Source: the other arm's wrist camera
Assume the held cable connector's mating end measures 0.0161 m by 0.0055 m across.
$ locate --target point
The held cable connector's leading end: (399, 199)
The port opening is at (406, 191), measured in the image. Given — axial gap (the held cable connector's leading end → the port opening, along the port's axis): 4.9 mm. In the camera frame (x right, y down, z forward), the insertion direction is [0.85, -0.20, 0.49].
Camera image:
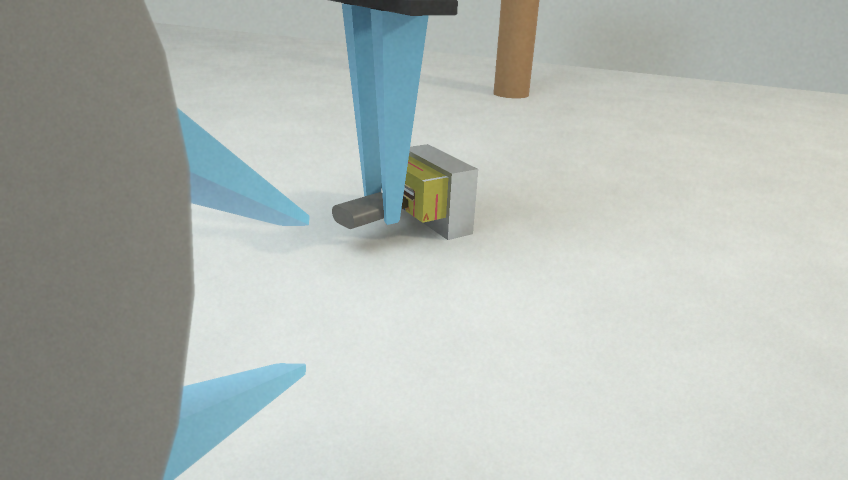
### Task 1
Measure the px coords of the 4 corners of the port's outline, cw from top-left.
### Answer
(399, 181), (414, 190), (413, 201), (399, 191)

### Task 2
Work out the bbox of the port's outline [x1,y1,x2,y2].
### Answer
[399, 181, 414, 201]

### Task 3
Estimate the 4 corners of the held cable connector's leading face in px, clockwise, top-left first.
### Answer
(389, 190), (409, 199), (408, 208), (389, 199)

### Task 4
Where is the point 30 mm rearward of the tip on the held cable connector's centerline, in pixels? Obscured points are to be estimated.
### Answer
(356, 212)

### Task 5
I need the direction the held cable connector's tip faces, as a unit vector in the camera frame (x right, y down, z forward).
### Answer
[0.71, -0.28, 0.65]

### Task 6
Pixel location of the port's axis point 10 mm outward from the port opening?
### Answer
(390, 194)

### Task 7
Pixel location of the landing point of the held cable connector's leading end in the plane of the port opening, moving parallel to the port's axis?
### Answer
(406, 198)

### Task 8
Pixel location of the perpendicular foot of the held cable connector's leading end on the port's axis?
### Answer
(398, 192)

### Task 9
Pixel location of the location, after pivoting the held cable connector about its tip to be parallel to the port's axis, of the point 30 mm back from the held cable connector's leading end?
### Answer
(349, 208)

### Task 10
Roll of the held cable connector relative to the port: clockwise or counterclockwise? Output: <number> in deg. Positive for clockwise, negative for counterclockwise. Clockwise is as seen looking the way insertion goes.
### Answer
0

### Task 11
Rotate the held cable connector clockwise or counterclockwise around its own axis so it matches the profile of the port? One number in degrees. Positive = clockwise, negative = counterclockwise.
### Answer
0

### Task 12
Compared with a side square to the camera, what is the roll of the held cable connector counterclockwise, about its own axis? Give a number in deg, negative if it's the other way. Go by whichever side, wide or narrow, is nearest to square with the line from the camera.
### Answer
-29

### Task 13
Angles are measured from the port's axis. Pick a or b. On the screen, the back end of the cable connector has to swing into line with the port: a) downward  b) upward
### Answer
b

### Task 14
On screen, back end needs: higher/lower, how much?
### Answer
Higher, 5°

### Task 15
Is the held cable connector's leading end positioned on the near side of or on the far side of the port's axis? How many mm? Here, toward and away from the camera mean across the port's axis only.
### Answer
far side, 1.4 mm

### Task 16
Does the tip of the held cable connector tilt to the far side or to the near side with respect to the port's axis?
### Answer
far side

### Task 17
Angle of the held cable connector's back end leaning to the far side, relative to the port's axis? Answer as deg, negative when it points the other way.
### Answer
-12
